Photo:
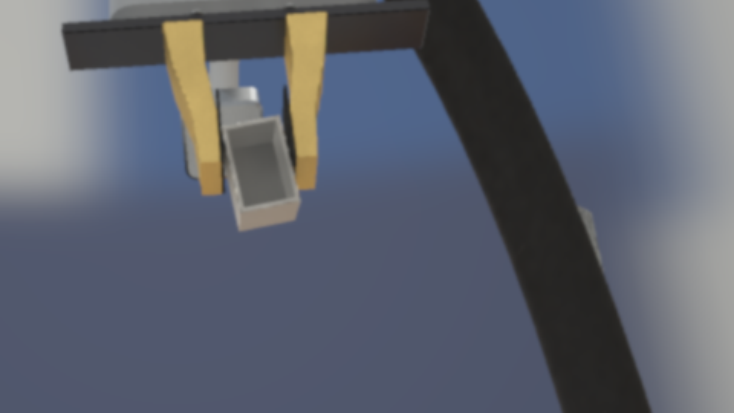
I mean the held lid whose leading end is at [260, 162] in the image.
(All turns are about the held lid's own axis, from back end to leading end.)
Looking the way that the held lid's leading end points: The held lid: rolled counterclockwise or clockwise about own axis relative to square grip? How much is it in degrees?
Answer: Clockwise, 9°
